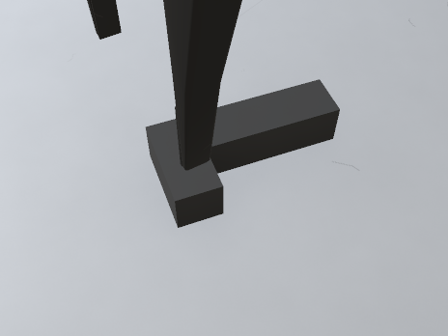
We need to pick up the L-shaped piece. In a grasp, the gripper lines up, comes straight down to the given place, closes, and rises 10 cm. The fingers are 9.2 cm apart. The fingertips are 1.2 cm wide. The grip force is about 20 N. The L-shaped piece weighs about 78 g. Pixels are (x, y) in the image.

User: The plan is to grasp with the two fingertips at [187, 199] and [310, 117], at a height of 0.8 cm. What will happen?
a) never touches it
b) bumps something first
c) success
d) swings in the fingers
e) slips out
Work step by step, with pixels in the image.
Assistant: Way in: a finger hits the L-shaped piece at [190, 189].
Answer: b
